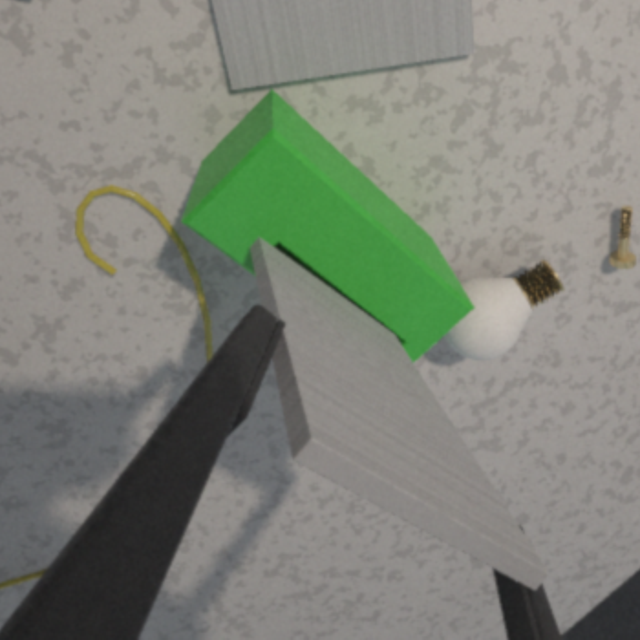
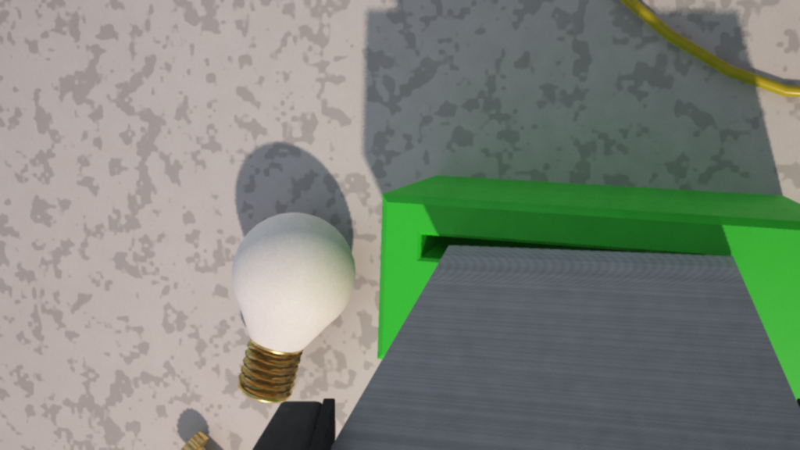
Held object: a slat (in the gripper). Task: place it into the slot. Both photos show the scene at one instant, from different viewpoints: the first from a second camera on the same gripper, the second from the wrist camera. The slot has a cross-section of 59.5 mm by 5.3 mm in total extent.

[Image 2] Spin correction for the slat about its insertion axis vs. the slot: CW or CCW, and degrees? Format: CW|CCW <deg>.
CW 2
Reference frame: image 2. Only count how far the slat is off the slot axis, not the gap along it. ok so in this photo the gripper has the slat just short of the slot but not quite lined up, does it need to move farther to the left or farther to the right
farther to the left
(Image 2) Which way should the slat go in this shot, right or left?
It should go left.
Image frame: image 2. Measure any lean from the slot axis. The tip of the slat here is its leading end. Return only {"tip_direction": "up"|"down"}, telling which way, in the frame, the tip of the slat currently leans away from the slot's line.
{"tip_direction": "up"}
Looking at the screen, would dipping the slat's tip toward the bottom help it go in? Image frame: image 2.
Yes
